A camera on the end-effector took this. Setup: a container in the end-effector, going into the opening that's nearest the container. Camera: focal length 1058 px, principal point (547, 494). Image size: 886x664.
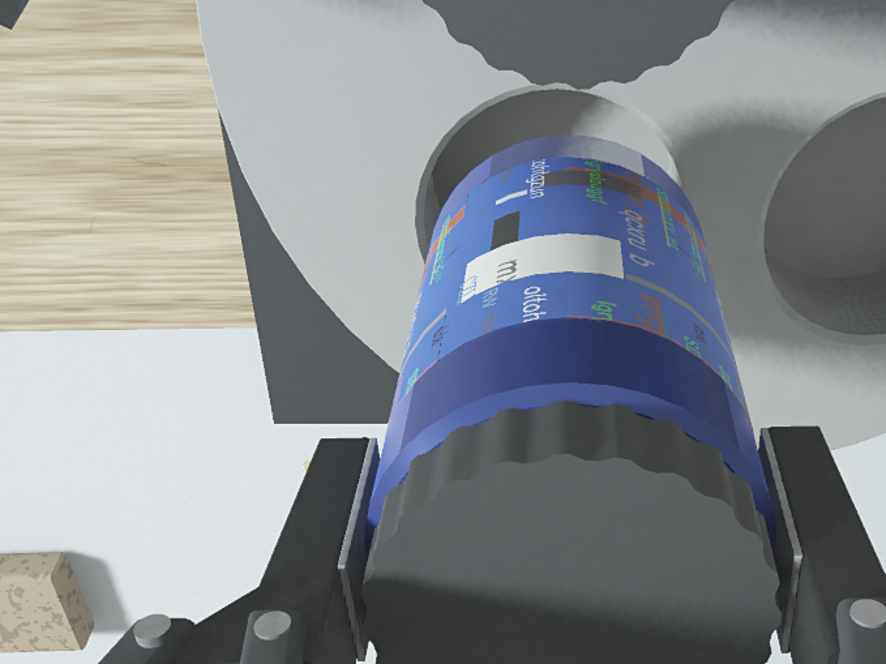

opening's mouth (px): (554, 225)
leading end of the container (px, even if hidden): (567, 268)
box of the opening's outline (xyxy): [423, 93, 685, 338]
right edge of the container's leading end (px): (695, 258)
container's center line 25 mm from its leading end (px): (567, 322)
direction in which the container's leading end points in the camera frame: [0.01, -0.61, 0.79]
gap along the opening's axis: 36.3 mm
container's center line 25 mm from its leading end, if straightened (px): (572, 325)
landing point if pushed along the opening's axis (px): (561, 201)
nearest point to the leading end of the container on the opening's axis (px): (559, 294)
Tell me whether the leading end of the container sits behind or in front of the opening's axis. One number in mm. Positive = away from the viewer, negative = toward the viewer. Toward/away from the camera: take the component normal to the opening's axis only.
-6.1
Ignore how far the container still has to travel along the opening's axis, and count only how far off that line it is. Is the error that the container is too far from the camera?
No
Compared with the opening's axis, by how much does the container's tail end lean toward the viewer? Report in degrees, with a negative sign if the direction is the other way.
1
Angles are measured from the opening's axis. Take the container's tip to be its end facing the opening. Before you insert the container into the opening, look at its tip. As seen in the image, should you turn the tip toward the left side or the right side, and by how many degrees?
The left side, 2 degrees
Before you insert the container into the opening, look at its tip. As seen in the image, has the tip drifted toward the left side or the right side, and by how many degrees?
The right side, 2 degrees
